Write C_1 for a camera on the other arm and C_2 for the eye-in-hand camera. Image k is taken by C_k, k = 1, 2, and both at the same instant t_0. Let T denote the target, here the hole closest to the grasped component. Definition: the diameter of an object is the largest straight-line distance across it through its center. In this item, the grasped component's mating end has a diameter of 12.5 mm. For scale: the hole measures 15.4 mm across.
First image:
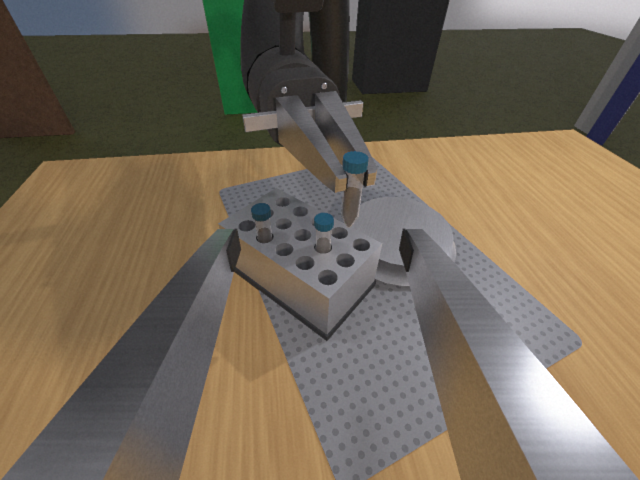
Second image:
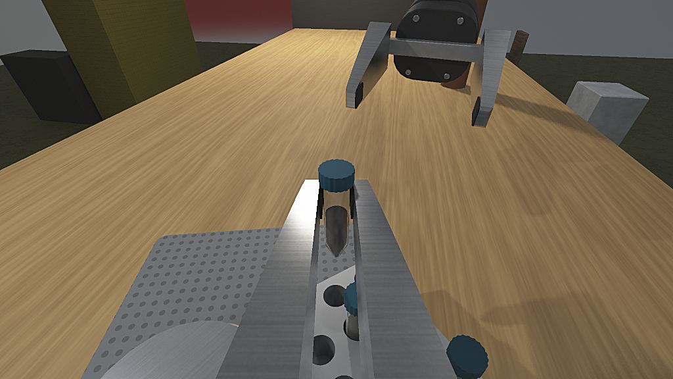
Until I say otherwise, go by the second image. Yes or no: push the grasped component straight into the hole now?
Yes. It's lined up and straight, so slide it straight in.
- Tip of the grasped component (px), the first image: [348, 226]
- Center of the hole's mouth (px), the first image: [345, 260]
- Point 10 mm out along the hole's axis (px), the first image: [346, 251]
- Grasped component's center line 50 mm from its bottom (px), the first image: [354, 166]
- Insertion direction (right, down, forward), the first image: [-0.02, 0.72, 0.70]
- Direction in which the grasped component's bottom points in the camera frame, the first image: [-0.02, 0.72, 0.69]
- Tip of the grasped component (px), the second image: [336, 255]
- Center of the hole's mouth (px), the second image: [335, 295]
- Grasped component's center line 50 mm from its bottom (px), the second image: [336, 180]
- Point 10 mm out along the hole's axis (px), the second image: [335, 285]
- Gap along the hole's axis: 36.7 mm
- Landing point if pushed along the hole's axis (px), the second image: [336, 295]
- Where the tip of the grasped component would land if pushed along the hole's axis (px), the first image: [344, 260]
